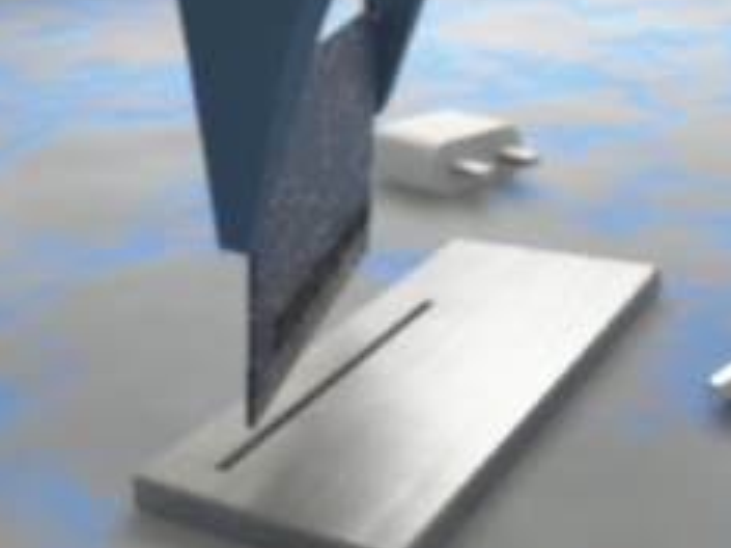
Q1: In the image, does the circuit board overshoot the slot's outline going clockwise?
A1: No.
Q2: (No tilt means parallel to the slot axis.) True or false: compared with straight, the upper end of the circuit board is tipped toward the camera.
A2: True
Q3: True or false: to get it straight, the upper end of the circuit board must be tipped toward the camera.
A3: False
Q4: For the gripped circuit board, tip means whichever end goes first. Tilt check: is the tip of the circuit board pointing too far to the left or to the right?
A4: left
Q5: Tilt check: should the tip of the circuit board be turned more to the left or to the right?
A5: right
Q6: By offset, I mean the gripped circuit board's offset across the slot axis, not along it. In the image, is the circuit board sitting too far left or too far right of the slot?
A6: Left
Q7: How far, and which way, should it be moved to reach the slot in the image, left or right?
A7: 4.2 mm right
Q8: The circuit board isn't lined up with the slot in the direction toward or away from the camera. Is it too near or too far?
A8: Too near
